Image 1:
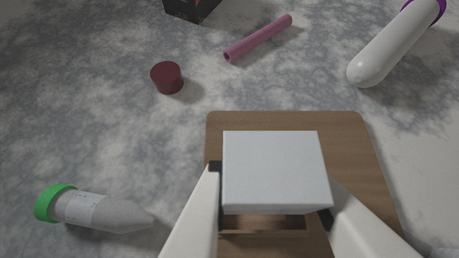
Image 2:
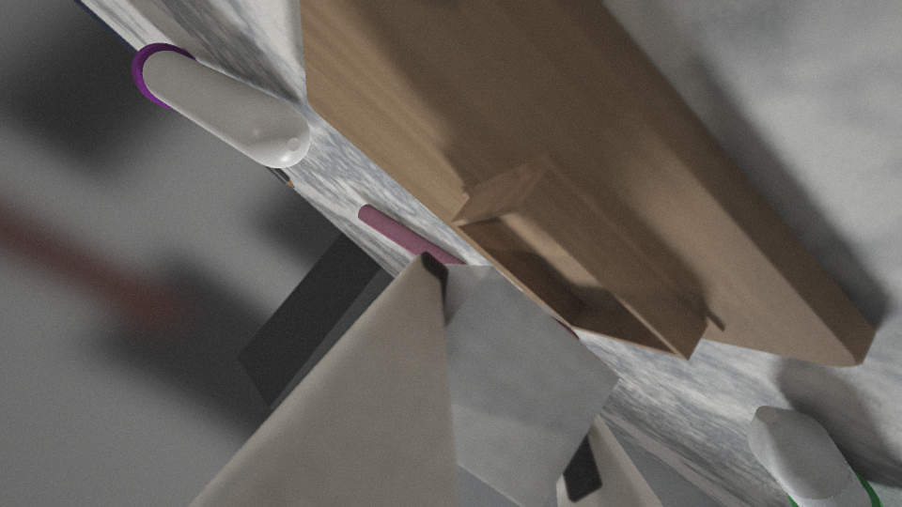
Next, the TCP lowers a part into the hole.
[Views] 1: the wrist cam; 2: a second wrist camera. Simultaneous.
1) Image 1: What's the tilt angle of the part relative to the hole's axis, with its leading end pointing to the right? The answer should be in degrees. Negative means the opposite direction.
0

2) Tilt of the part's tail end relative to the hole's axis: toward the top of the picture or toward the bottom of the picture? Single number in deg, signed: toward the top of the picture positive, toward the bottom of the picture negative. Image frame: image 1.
0

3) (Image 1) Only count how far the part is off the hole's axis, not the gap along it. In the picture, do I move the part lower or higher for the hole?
Move it lower in the picture.
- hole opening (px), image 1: (260, 193)
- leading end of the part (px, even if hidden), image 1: (261, 184)
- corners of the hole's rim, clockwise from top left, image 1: (219, 162), (296, 162), (306, 229), (218, 229)
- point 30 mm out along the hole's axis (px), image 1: (269, 181)
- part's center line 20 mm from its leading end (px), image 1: (268, 174)
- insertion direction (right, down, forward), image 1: [0.00, 0.47, 0.88]
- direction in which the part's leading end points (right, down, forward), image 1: [0.00, 0.47, 0.88]
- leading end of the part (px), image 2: (525, 313)
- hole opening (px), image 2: (553, 282)
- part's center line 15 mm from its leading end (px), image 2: (489, 365)
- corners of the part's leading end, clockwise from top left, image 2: (448, 263), (492, 266), (617, 373), (547, 345)
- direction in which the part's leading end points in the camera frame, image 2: [0.59, -0.78, 0.20]
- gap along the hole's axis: 9.5 mm
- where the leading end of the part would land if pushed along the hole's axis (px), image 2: (546, 282)
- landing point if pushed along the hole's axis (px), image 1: (259, 188)

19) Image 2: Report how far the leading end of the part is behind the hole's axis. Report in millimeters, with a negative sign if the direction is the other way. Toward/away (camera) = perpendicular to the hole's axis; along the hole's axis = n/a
2.8

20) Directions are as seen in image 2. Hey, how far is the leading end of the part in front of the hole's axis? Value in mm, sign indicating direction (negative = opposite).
-2.8

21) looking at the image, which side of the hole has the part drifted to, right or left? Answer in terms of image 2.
left

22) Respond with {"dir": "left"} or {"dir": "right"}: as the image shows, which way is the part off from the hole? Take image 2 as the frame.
{"dir": "left"}
